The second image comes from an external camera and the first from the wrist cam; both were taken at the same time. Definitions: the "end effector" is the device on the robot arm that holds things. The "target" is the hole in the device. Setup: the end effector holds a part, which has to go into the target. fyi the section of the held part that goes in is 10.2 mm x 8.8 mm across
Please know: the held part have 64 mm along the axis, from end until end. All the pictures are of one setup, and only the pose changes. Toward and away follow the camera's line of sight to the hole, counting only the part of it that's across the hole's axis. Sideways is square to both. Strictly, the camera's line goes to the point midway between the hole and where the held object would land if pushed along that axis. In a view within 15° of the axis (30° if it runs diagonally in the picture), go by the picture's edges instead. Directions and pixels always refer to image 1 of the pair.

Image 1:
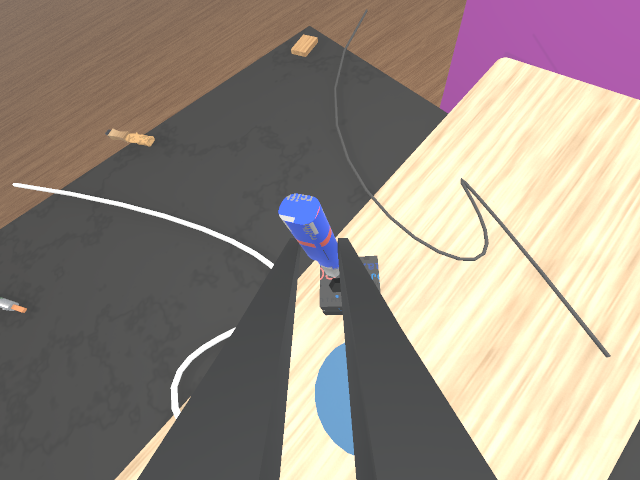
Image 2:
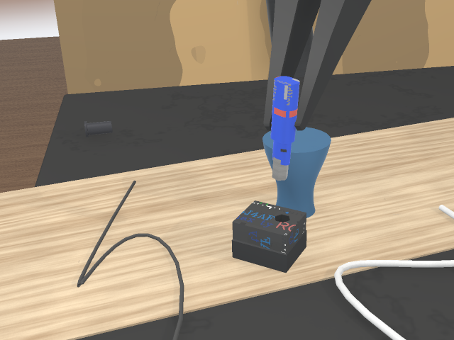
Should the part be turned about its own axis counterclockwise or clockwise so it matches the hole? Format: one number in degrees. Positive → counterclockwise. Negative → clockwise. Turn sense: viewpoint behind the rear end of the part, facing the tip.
19
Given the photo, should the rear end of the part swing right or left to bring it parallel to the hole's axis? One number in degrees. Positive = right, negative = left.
3
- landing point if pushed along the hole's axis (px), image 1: (339, 284)
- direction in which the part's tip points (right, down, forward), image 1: [0.24, 0.41, 0.88]
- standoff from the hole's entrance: 29.8 mm

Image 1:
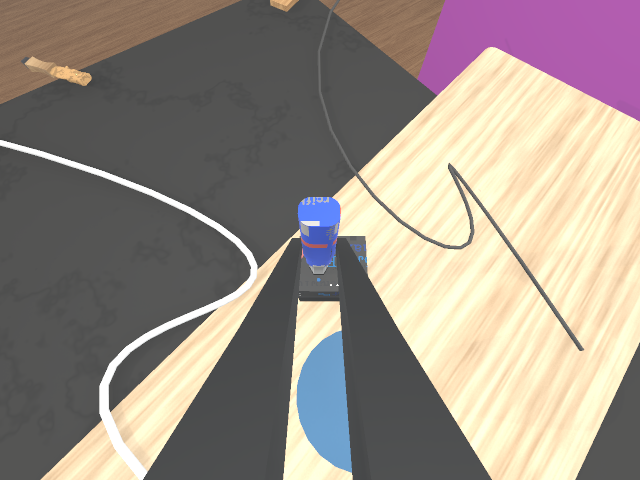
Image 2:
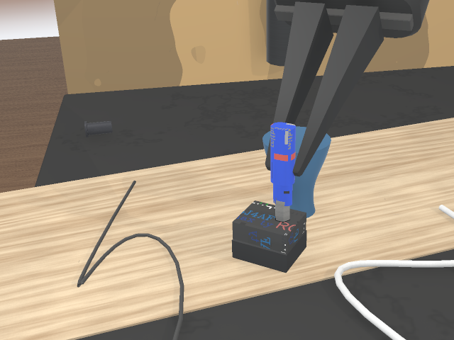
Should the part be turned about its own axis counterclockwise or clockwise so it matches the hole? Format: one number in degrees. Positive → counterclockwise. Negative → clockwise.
0
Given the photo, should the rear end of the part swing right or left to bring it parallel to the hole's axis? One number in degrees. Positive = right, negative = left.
0
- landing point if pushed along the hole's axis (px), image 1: (318, 266)
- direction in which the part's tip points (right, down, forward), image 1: [-0.01, 0.37, 0.93]
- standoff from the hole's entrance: 0.2 mm

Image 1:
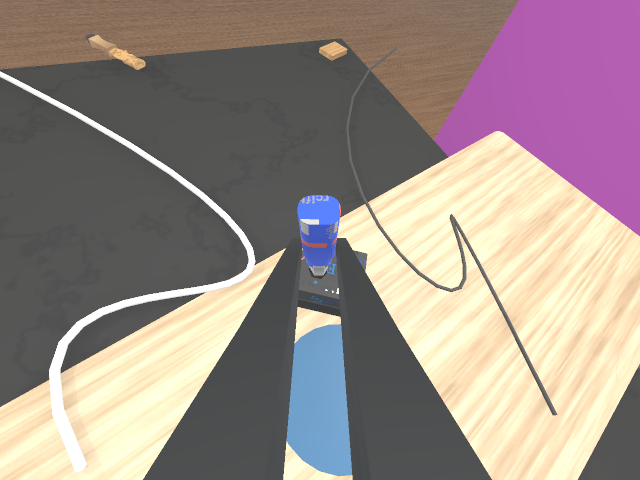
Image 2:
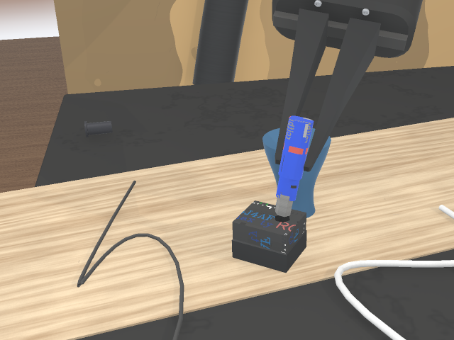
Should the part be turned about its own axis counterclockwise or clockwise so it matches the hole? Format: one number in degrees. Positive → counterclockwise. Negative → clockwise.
-11
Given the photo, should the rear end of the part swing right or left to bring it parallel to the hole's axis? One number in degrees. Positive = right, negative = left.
6
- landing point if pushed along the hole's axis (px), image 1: (317, 270)
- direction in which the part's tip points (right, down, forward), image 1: [0.00, 0.39, 0.92]
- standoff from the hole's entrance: 3.5 mm

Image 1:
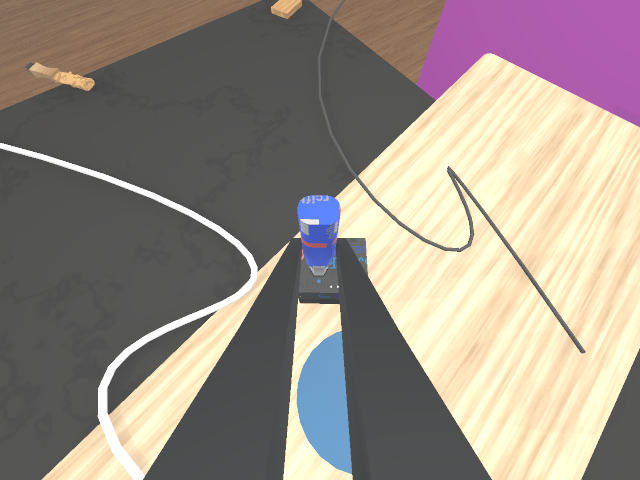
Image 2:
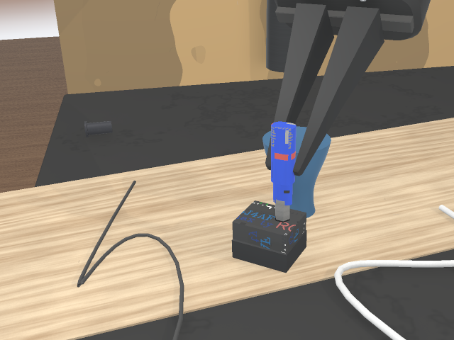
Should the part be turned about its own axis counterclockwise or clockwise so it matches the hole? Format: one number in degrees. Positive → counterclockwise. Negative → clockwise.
0
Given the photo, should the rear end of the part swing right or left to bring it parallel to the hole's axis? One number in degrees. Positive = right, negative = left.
0
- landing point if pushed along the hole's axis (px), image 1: (318, 268)
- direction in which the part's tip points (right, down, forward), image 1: [0.00, 0.39, 0.92]
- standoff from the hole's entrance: 0.6 mm

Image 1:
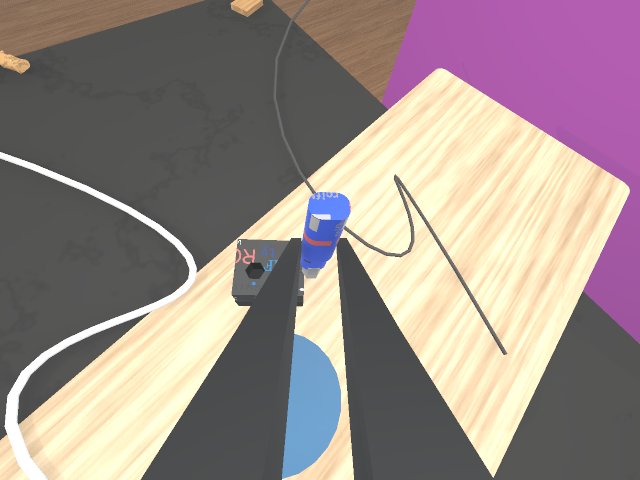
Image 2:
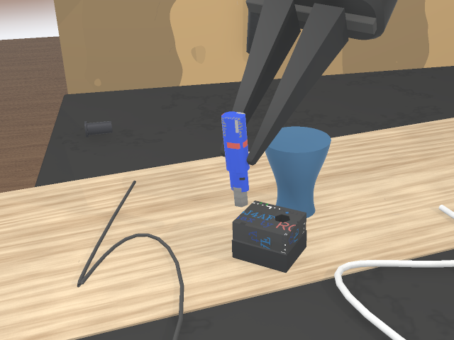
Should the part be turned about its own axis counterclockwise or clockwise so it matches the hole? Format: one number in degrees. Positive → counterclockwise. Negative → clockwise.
-2
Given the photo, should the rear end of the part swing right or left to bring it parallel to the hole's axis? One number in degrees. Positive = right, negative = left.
-2
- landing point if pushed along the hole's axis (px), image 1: (310, 272)
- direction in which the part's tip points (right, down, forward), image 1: [-0.13, 0.44, 0.89]
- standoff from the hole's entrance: 3.2 mm
